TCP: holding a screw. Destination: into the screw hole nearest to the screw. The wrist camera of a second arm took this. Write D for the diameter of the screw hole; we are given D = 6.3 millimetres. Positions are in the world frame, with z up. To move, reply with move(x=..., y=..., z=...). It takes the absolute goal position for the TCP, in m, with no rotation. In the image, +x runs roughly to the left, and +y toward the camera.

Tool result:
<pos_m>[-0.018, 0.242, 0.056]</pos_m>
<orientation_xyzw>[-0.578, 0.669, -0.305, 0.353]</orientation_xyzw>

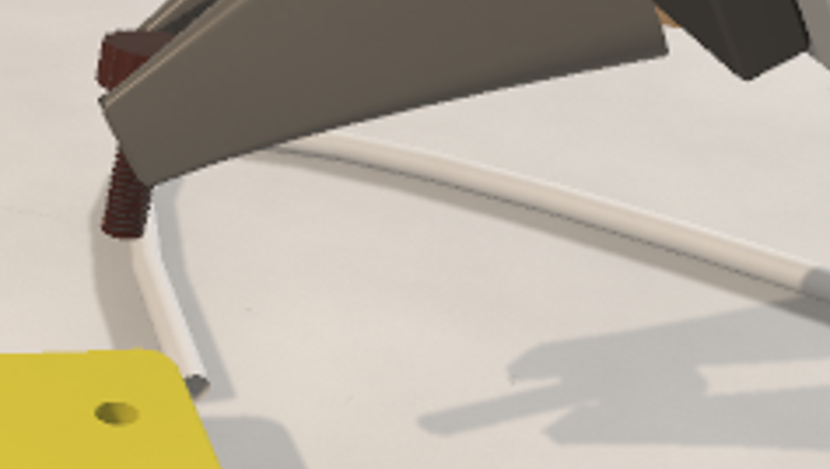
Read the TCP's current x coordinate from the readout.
-0.018
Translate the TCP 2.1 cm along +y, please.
move(x=-0.018, y=0.263, z=0.056)
